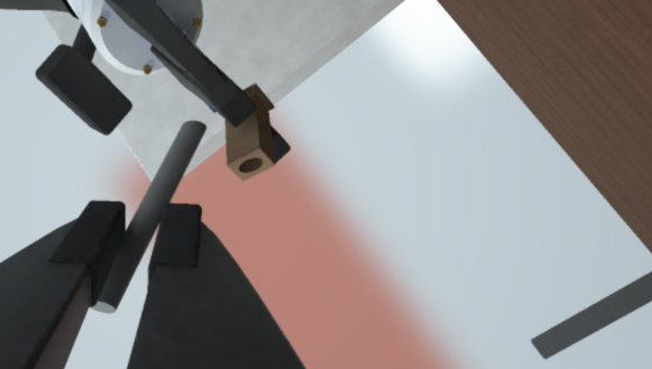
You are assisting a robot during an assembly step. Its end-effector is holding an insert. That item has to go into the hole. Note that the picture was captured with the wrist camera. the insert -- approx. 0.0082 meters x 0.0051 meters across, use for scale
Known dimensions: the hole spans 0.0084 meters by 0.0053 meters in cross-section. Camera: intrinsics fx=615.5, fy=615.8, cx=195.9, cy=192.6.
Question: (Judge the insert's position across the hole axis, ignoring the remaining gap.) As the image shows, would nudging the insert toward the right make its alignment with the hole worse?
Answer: No

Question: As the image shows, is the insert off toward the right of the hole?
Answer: No

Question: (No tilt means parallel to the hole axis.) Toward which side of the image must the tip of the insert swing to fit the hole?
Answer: Left

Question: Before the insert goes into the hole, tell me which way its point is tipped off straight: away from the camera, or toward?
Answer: Toward

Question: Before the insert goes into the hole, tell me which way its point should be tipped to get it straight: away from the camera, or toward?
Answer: Away

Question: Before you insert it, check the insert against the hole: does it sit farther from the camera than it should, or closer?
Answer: Closer

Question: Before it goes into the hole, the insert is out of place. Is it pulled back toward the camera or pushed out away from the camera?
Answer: Pulled back

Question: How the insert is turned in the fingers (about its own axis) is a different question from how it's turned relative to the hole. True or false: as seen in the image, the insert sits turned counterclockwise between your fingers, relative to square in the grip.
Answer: True

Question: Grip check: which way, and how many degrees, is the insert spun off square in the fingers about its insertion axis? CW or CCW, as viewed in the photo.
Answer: CCW 27°

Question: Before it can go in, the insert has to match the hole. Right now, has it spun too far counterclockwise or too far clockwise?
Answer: clockwise
